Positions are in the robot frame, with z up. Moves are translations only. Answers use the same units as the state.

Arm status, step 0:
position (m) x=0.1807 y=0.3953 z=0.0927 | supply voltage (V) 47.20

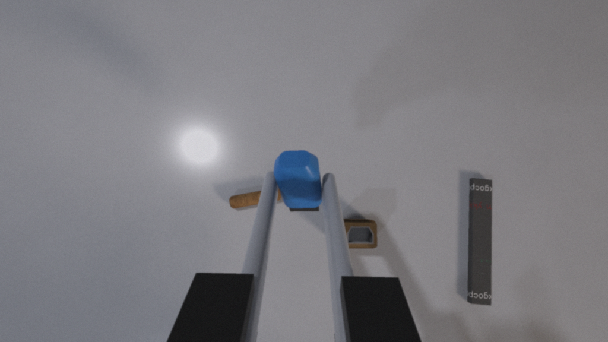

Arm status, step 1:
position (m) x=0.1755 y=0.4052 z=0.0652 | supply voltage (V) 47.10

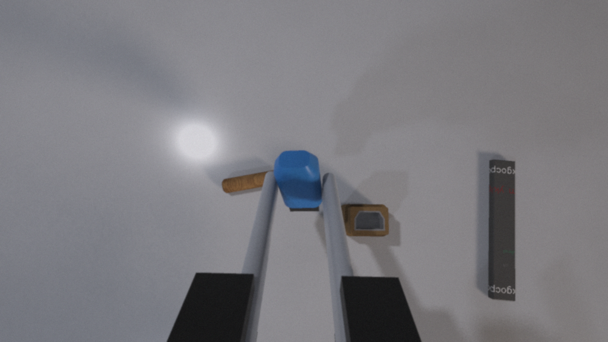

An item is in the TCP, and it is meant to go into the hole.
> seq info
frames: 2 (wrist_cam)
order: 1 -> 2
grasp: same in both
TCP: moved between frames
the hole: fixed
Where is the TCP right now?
x=0.1755 y=0.4052 z=0.0652
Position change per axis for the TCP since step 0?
x=-0.0052 y=0.0099 z=-0.0275
